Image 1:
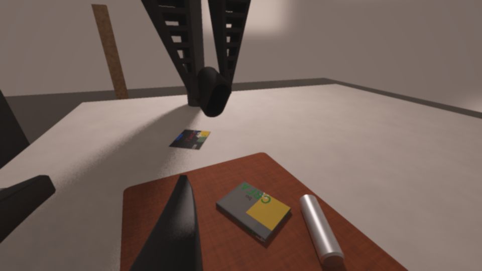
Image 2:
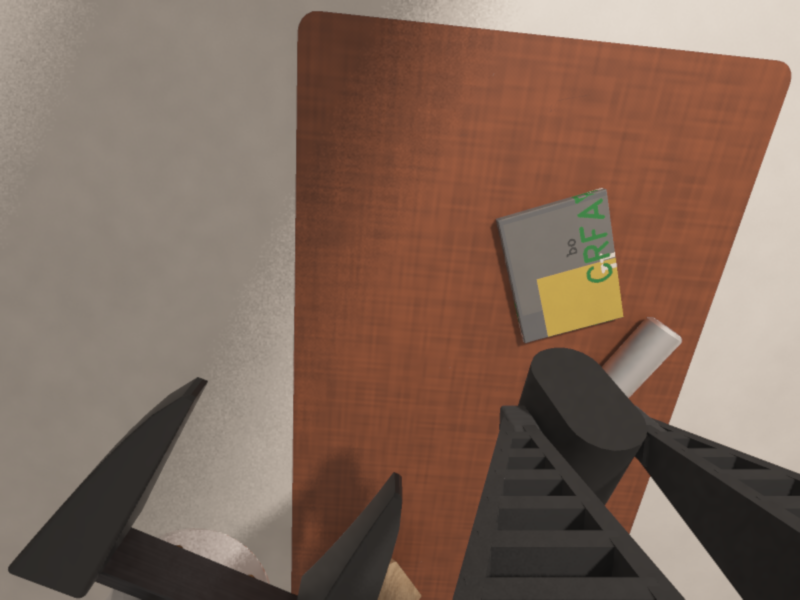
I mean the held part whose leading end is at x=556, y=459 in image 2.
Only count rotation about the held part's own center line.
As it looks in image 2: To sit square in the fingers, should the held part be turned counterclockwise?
No
